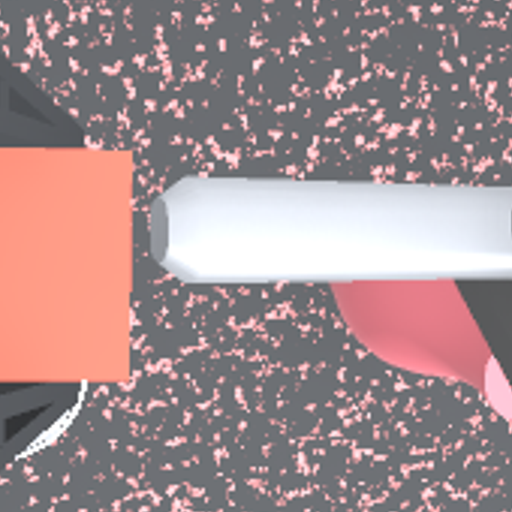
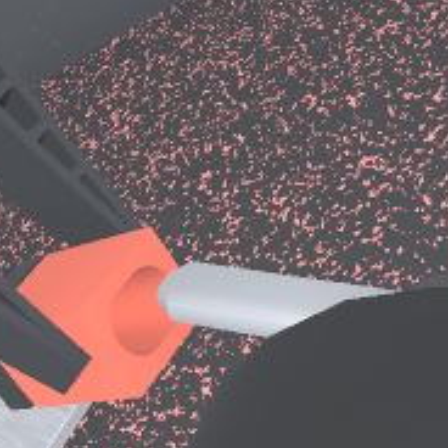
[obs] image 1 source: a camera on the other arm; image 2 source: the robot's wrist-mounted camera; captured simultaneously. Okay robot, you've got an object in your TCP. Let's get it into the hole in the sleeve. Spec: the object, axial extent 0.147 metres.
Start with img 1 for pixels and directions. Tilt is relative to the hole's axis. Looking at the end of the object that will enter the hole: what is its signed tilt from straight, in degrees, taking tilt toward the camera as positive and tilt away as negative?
21°
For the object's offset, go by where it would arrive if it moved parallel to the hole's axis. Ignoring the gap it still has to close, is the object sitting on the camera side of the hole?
Yes
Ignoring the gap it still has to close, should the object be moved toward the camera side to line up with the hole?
No
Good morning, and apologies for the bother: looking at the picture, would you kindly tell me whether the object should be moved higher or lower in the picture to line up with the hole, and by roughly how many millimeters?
Lower, by 4.6 mm
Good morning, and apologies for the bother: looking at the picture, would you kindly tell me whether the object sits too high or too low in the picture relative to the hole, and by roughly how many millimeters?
Too high, by 4.6 mm
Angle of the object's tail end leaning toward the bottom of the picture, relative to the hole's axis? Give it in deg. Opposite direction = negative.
-1
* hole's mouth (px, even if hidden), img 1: (123, 265)
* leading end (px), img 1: (158, 229)
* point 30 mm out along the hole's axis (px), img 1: (356, 269)
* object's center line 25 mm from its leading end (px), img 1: (324, 231)
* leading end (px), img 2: (168, 288)
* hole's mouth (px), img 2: (145, 310)
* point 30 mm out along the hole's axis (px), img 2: (253, 290)
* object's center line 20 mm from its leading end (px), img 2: (256, 302)
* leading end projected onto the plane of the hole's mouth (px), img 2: (154, 291)
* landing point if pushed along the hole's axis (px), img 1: (124, 229)
